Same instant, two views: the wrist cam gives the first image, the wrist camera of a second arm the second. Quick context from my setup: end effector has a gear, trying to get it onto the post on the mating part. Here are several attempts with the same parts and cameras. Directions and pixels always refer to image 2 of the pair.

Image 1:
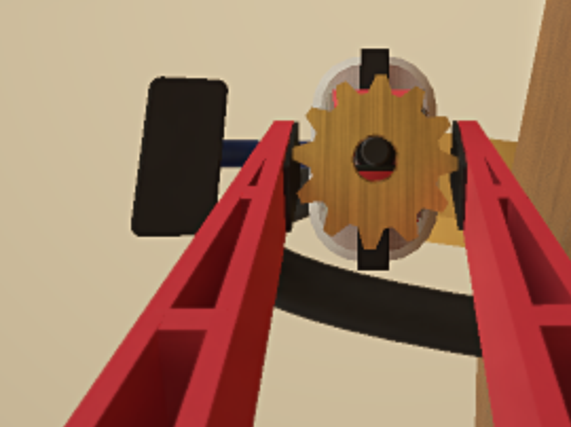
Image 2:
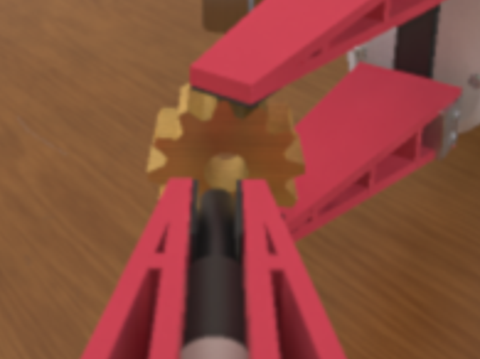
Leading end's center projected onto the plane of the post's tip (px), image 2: (226,201)

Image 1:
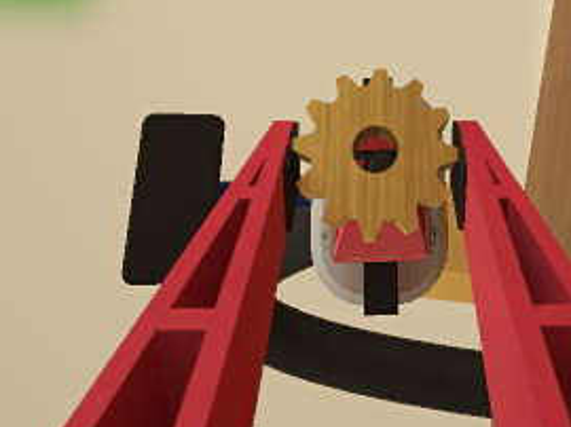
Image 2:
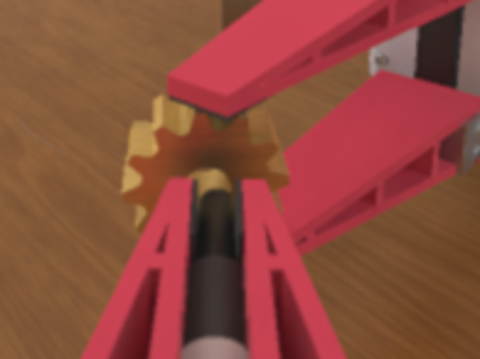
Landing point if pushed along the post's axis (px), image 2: (206,194)

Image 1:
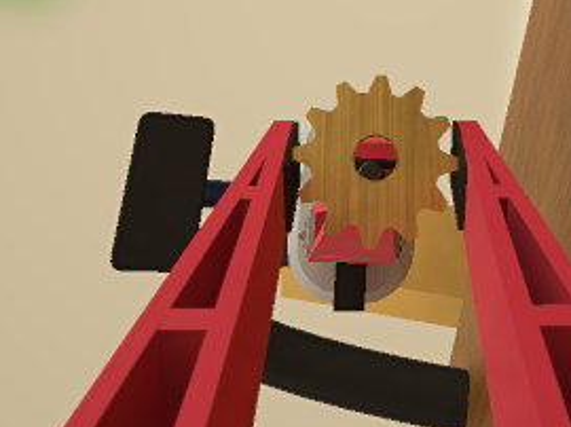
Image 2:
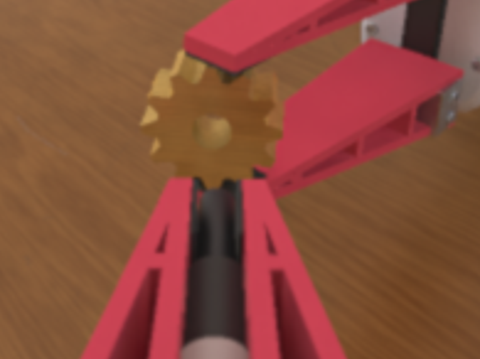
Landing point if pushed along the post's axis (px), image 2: (209,199)

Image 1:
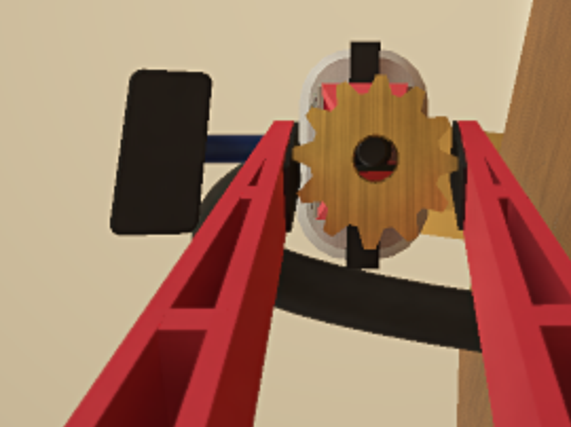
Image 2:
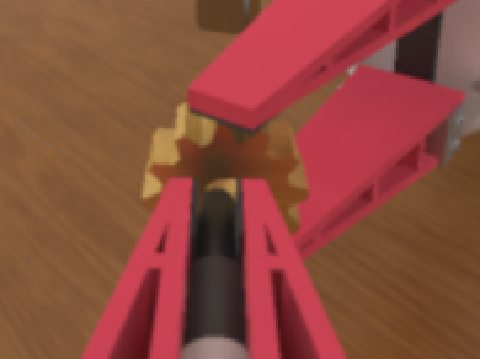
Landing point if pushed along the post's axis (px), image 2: (225,205)

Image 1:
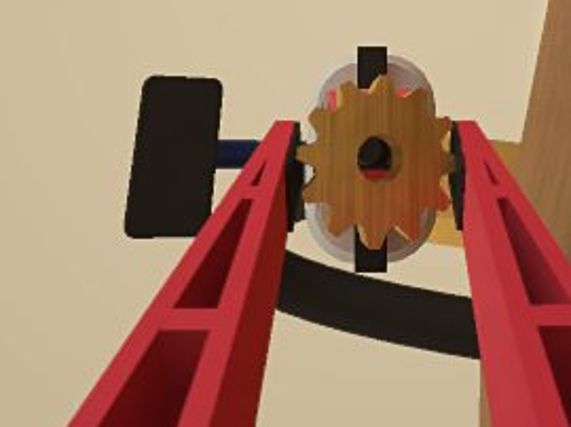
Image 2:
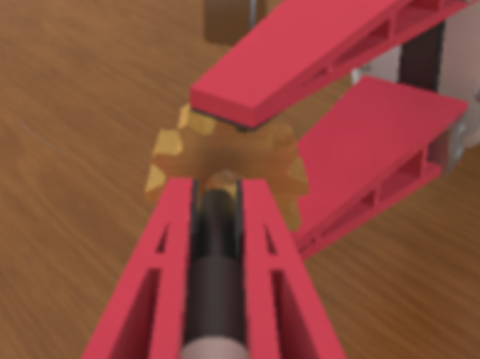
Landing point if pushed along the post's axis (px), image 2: (227,206)
